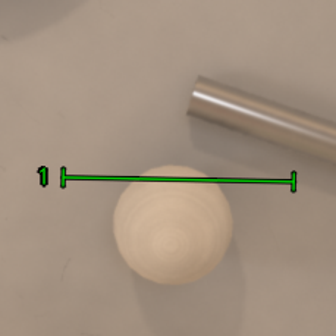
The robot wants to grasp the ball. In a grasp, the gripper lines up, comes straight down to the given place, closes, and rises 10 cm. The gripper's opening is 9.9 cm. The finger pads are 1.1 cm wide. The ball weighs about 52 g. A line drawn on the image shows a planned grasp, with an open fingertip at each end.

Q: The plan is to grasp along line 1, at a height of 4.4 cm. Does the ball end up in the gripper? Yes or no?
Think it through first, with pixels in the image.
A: Open fingertips: [63, 177] and [293, 181]
Way in: clear.
The fingers overlap it by 0.1 cm from their tips.
They meet a corner or a slope.
That's too steep for friction to hold.
Answer: No
